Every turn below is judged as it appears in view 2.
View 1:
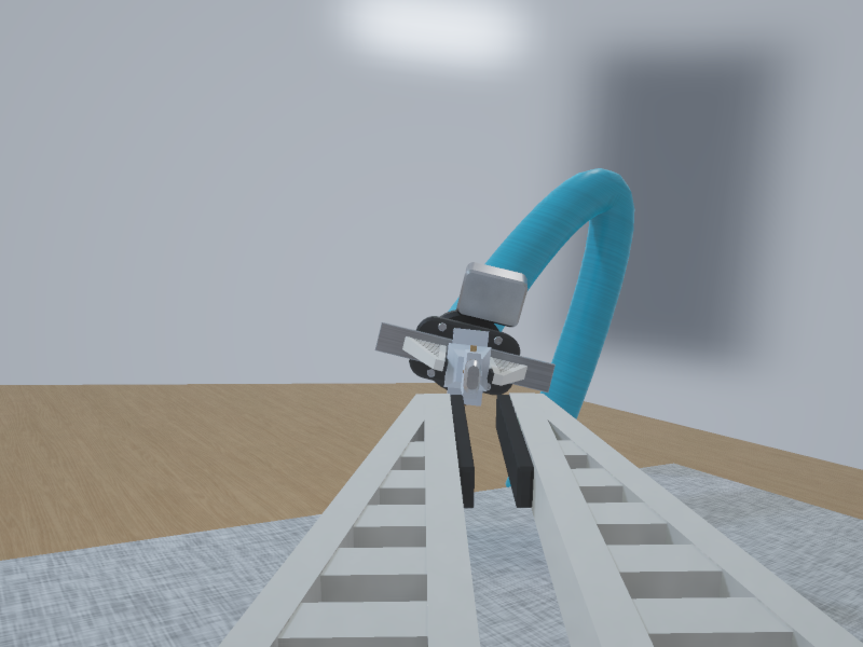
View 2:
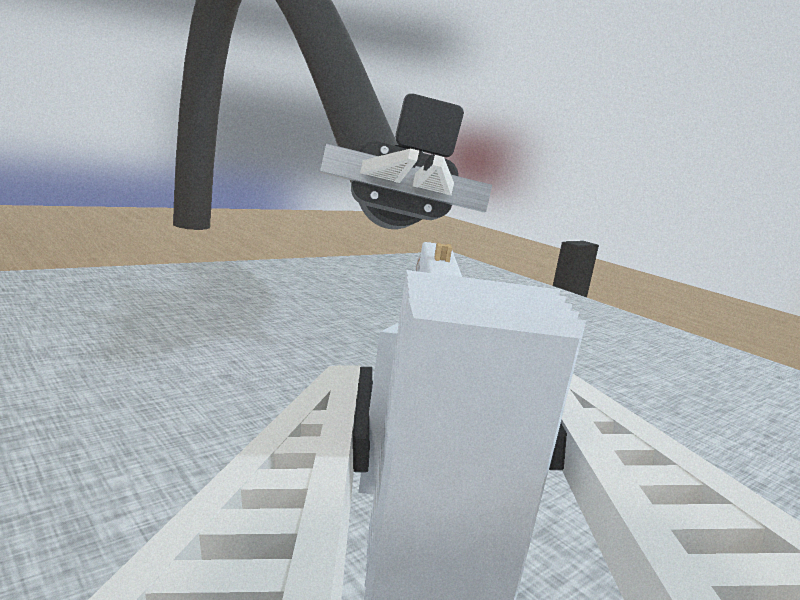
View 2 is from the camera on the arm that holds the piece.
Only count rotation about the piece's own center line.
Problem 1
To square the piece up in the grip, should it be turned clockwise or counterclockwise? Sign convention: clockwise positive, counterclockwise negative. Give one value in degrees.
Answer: -7.7
